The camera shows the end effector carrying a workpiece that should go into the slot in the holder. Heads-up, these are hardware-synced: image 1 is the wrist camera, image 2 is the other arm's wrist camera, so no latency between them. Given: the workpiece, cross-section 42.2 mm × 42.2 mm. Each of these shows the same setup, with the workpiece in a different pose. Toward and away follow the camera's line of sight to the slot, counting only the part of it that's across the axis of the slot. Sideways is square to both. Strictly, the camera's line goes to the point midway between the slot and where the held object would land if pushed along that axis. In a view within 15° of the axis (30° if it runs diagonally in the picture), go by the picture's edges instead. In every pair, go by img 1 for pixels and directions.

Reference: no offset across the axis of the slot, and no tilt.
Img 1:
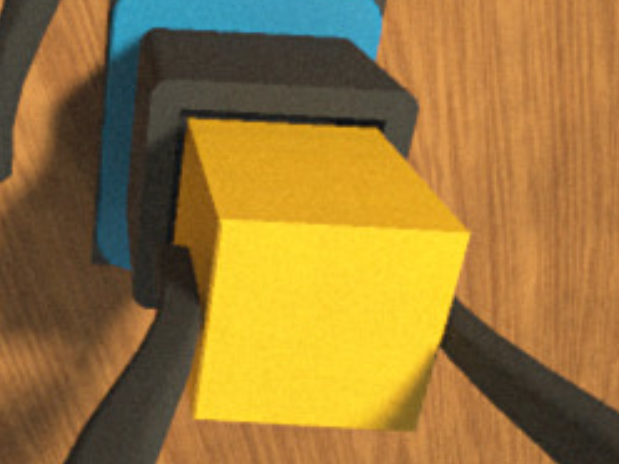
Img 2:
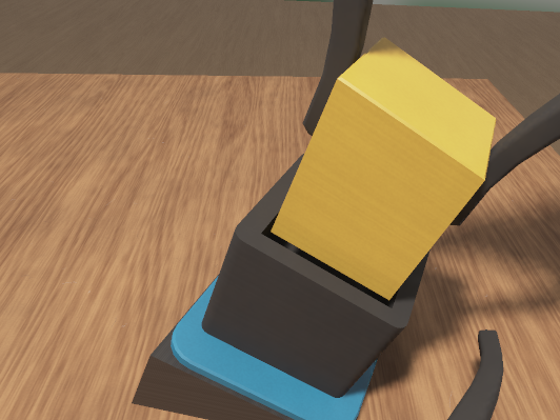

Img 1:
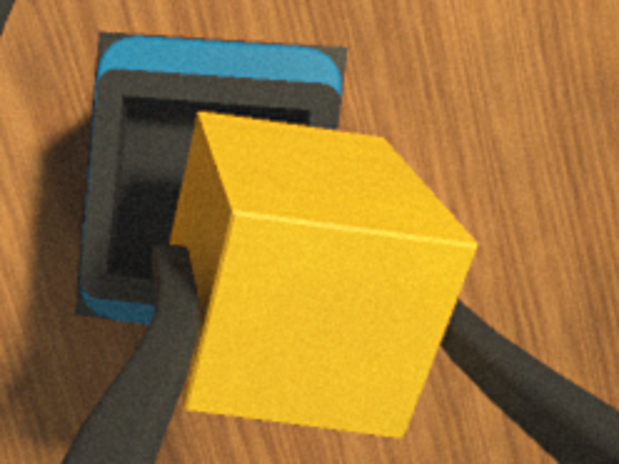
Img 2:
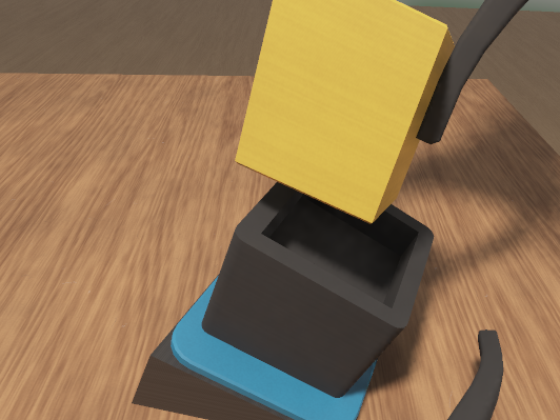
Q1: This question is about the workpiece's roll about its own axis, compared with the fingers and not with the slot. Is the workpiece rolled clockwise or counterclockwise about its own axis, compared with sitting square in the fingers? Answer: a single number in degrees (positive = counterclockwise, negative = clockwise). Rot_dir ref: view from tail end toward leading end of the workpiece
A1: -5

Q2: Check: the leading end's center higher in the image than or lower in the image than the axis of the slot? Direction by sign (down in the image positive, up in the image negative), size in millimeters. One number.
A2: 2.0

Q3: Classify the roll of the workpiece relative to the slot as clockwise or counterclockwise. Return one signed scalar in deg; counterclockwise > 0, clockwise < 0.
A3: -5
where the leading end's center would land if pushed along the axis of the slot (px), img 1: [265, 203]
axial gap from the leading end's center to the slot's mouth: 11.5 mm

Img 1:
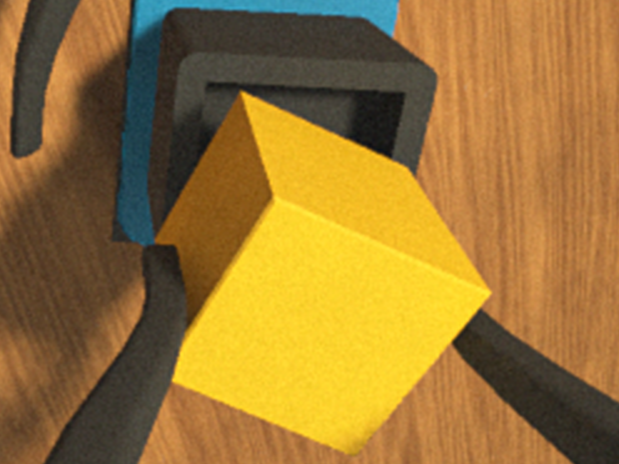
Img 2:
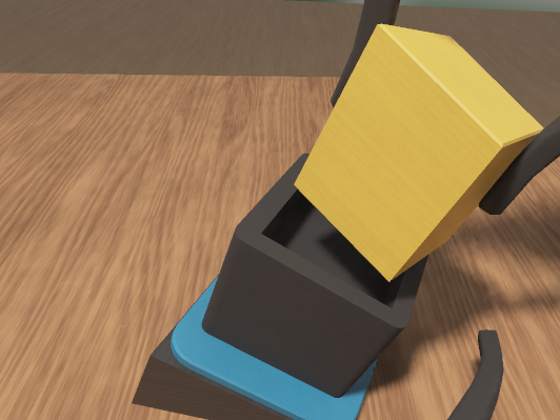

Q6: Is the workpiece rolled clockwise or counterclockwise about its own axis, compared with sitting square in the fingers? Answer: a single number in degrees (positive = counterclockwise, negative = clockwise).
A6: -21

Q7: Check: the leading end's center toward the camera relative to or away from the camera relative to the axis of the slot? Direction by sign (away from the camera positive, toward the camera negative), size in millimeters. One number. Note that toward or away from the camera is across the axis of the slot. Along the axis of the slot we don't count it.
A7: 0.0

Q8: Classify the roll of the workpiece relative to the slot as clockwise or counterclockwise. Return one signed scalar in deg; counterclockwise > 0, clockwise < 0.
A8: -21
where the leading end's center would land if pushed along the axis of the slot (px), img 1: [268, 188]
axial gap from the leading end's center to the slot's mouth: 9.0 mm

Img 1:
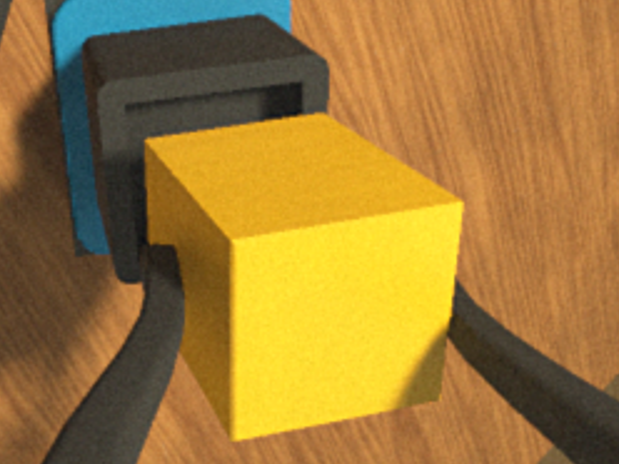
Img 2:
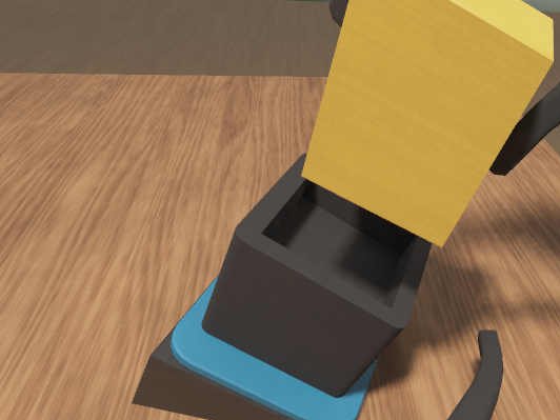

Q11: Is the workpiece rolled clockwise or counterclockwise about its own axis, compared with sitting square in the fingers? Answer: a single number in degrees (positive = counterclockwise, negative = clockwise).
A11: 8

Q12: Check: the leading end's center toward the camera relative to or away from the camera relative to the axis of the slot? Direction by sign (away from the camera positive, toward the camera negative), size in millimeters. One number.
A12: -3.8

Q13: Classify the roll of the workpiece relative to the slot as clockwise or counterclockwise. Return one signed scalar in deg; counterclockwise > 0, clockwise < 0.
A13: -2
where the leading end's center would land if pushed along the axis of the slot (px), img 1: [207, 166]
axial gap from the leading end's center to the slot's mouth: 28.1 mm
